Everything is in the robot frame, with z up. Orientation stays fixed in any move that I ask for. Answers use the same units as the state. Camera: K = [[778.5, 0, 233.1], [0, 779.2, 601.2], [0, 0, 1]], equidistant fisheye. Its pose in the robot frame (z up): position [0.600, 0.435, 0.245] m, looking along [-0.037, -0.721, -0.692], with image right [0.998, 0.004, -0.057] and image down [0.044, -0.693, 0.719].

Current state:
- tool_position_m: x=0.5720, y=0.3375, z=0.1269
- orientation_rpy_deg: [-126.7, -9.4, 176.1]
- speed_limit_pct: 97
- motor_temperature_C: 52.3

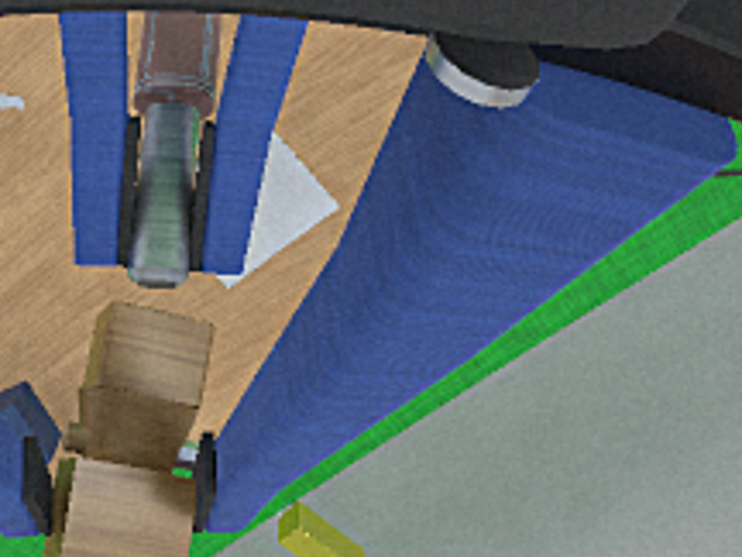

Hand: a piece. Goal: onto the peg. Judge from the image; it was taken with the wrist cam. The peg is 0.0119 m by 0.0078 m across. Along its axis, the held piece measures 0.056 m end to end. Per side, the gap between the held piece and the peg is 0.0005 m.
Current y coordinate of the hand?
0.3375 m

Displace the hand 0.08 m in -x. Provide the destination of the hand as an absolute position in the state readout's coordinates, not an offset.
x=0.4920, y=0.3375, z=0.1269
